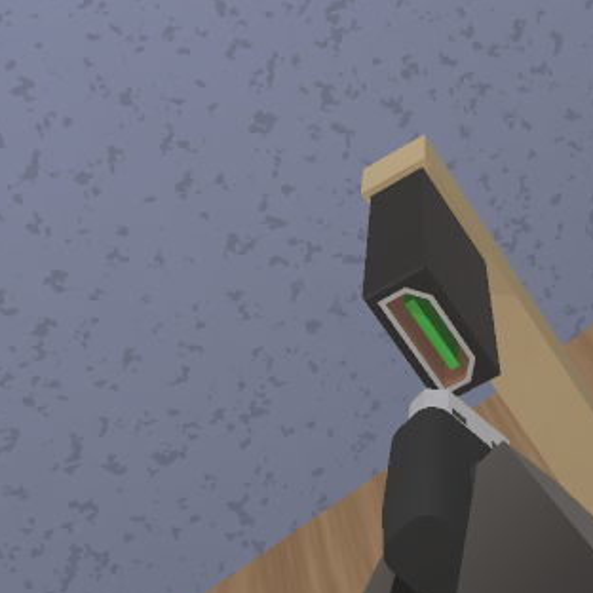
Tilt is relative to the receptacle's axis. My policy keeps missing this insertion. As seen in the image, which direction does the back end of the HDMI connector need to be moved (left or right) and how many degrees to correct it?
Right, 3 degrees
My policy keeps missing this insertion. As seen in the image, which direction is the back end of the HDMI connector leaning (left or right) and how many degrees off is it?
Left, 3 degrees
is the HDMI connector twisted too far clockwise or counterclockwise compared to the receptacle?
counterclockwise
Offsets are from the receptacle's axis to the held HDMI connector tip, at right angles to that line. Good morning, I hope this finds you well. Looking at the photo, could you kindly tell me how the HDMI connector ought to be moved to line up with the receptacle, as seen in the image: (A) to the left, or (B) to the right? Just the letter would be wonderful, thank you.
A
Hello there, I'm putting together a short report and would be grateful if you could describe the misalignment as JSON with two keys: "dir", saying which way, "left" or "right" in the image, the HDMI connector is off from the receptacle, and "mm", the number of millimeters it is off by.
{"dir": "right", "mm": 3.5}
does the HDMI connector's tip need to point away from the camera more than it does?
no
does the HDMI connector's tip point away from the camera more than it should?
yes
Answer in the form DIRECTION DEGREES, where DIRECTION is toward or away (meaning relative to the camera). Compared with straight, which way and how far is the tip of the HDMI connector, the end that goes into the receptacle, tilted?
away 5
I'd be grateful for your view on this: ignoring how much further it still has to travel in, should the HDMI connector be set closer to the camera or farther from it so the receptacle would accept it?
closer
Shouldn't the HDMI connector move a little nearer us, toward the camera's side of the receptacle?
Yes
